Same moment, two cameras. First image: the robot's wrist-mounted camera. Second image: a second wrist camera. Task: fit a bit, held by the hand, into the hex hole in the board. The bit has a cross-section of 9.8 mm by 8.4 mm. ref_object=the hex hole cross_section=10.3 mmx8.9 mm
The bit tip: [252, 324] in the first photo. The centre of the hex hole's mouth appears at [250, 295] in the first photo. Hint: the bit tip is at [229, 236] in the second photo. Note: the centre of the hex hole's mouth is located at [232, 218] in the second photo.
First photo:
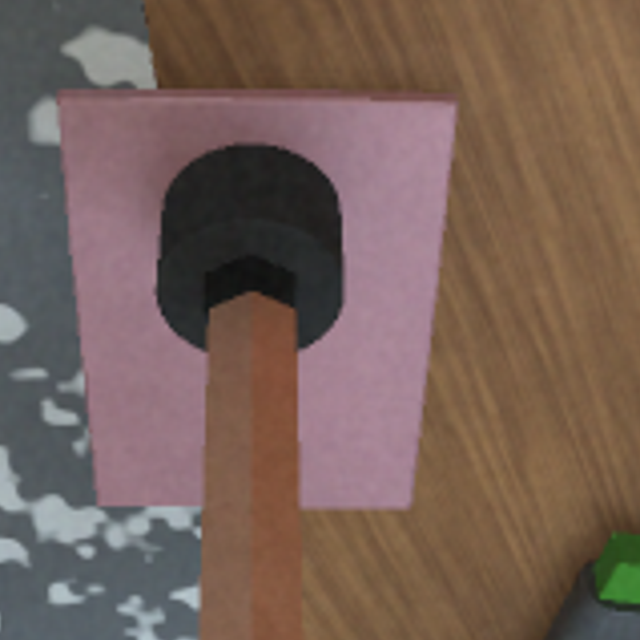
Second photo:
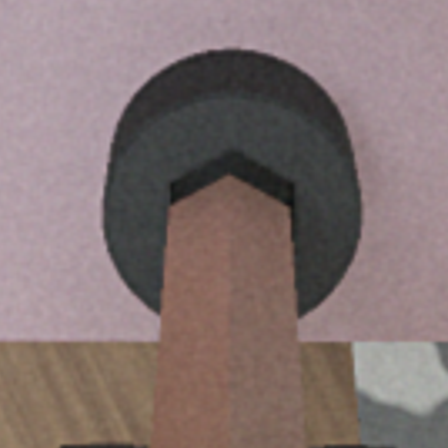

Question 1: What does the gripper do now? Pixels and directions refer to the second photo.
It's lined up and straight, so guide it straight in.
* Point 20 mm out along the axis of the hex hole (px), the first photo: [248, 441]
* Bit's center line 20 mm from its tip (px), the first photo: [251, 475]
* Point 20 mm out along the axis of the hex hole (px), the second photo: [233, 316]
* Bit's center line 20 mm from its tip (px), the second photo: [228, 341]
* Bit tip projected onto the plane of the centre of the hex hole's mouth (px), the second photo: [229, 218]
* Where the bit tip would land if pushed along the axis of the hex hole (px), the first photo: [252, 295]
